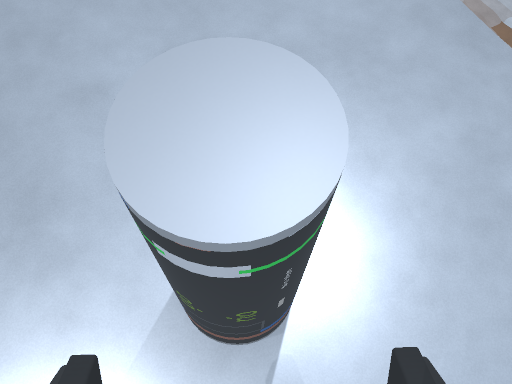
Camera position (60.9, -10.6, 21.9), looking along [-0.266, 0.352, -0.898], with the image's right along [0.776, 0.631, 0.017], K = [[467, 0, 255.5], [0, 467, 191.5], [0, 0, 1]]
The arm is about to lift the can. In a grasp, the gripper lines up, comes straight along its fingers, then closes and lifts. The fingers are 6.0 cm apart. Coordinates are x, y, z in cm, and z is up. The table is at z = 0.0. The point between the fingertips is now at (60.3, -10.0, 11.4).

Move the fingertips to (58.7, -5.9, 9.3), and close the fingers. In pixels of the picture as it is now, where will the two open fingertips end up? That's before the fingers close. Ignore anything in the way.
(187, 229) and (393, 226)

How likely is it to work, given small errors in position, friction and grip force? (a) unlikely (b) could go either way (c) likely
a
